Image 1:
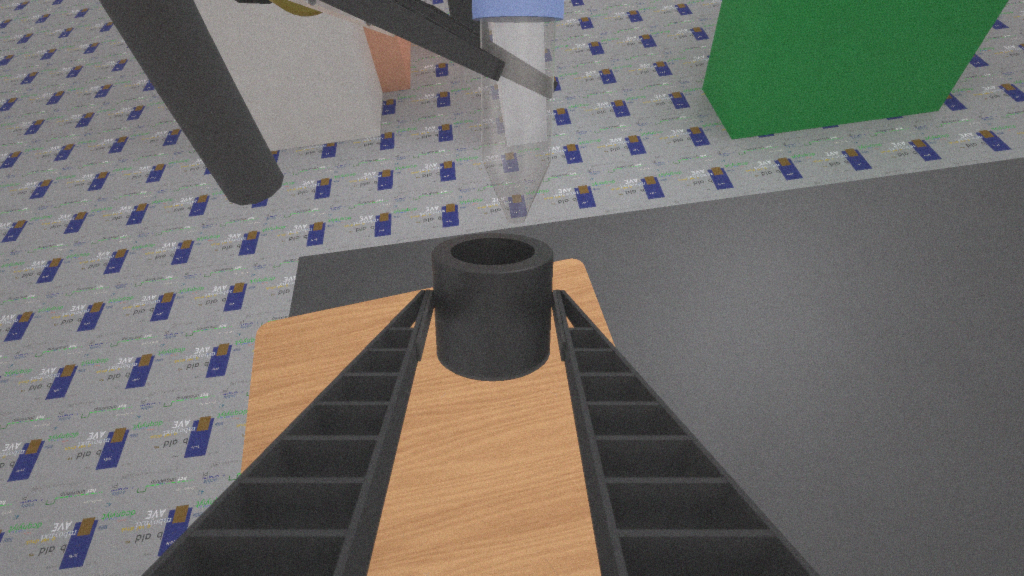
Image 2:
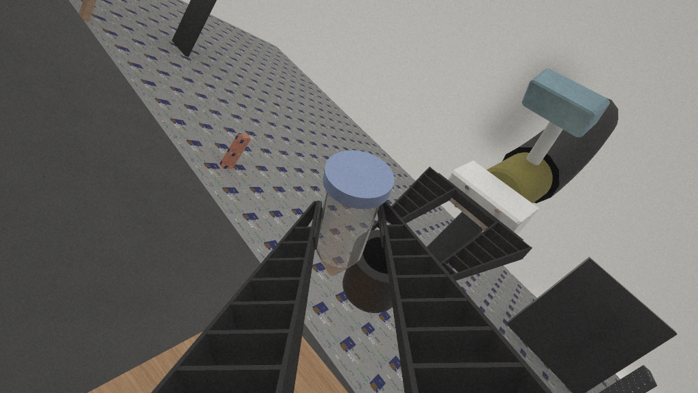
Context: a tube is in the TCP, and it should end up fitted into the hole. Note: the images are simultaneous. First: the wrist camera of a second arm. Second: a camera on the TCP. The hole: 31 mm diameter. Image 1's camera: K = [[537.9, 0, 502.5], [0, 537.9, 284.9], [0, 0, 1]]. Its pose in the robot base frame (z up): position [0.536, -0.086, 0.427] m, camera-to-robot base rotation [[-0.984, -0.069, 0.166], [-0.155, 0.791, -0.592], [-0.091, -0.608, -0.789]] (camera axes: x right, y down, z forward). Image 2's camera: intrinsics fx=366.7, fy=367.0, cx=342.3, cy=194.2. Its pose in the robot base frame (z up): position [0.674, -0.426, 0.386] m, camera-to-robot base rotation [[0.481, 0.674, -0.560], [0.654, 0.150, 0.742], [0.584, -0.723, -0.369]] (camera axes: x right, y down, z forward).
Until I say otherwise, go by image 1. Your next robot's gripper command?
Move the tube 9.2 mm left and 39.2 mm closer to the camera. Then slide it straight in.
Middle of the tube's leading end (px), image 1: (515, 221)
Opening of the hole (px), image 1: (492, 250)
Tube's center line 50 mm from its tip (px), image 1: (517, 99)
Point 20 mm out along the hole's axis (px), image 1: (492, 196)
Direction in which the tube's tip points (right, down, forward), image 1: [0.00, 0.92, 0.38]
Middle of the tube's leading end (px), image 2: (332, 271)
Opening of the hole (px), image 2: (384, 254)
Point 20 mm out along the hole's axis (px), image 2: (392, 236)
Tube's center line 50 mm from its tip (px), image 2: (346, 220)
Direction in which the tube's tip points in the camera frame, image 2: [-0.17, 0.70, 0.69]
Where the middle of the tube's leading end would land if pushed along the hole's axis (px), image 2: (332, 271)
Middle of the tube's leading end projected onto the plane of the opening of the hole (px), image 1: (515, 221)
